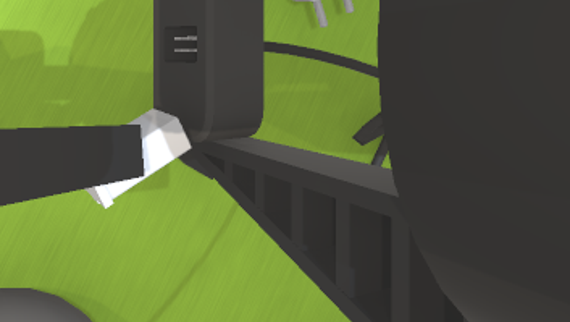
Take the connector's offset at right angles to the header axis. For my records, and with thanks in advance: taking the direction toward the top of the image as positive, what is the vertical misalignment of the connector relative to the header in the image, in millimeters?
-20 mm

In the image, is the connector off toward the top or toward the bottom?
Bottom

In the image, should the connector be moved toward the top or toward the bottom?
Top

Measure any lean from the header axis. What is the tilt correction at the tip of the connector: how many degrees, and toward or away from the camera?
11° away from the camera

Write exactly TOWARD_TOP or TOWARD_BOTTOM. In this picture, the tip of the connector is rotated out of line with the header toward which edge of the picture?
TOWARD_TOP
